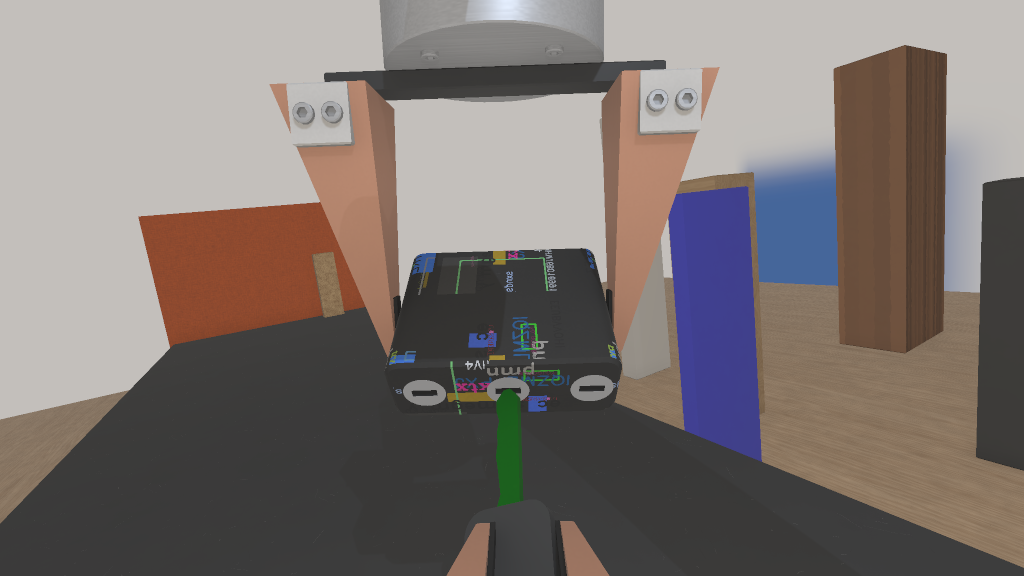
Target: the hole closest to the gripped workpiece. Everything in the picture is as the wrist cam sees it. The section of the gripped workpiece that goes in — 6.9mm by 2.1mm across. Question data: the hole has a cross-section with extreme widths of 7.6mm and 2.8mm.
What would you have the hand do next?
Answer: Roll the gripped workpiece 25 degrees clockwise, as seen from its tail end. Then slide it straight in.
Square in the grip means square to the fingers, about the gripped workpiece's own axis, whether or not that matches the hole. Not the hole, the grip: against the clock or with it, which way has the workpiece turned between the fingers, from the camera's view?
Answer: against
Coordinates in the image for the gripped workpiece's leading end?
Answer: [508, 391]
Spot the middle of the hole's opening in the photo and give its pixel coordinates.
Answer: [508, 390]
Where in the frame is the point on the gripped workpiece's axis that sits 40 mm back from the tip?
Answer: [509, 534]
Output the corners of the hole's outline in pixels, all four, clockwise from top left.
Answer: [495, 388], [520, 387], [520, 393], [495, 394]
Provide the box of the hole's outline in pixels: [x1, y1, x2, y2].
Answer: [495, 387, 520, 394]
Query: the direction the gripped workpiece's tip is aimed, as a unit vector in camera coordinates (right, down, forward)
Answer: [-0.01, -0.65, 0.76]
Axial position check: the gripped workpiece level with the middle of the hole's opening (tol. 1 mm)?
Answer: Yes
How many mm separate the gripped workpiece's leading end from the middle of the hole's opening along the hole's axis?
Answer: 0.1 mm
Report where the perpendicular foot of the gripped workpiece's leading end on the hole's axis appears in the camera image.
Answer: [508, 391]
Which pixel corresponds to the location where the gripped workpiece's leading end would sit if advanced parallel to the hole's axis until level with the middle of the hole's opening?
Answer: [508, 390]
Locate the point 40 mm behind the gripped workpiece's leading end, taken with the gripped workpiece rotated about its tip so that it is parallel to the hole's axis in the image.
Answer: [509, 534]
